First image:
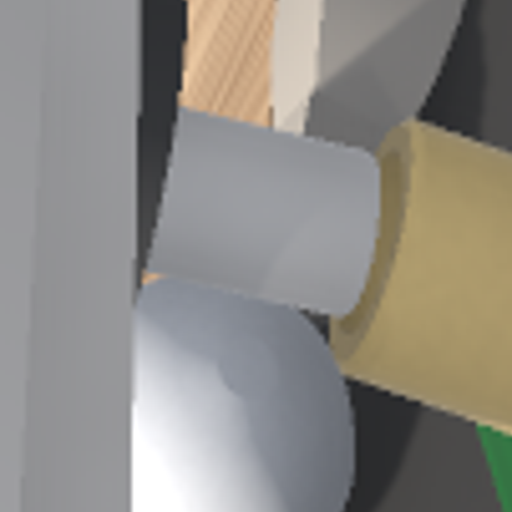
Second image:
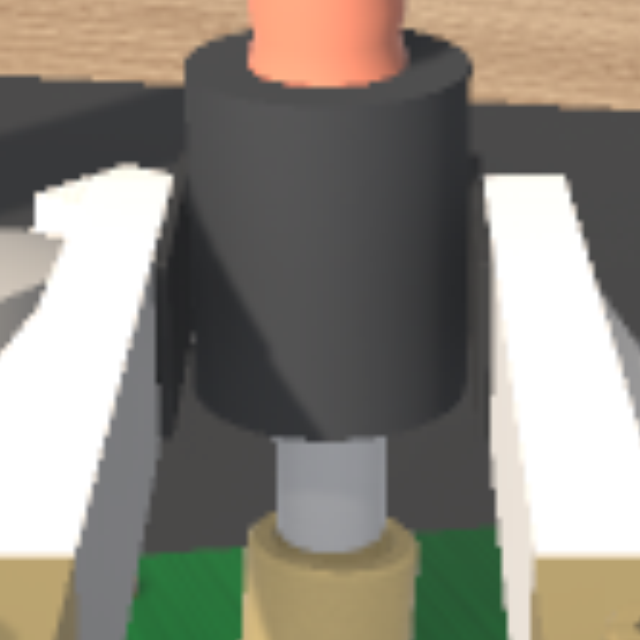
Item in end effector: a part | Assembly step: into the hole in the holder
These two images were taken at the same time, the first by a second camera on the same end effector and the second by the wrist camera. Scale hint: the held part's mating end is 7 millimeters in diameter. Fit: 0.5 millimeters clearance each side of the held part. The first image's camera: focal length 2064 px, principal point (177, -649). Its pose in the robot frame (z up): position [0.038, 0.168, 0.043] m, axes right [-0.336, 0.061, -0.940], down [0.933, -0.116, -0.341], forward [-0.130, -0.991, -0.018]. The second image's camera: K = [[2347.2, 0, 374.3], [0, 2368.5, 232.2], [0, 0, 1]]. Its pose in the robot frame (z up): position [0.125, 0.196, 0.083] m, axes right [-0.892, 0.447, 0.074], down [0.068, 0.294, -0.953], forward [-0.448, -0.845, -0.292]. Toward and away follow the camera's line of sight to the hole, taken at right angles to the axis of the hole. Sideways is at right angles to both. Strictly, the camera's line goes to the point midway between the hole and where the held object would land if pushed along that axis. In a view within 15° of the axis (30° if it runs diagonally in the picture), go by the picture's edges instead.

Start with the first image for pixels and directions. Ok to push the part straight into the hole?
Not yet. Tilt the part's tail end 6° toward the top of the picture, pivoting on its tip. Then push it straight in.
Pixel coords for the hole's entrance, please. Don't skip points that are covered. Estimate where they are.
(370, 240)
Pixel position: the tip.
(358, 234)
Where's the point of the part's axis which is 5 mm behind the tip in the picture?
(251, 208)
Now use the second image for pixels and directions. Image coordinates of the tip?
(331, 527)
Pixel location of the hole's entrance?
(333, 537)
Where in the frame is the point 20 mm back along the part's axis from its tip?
(329, 234)
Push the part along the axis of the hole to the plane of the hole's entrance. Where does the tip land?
(330, 534)
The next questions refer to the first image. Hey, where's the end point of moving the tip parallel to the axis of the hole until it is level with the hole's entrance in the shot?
(368, 237)
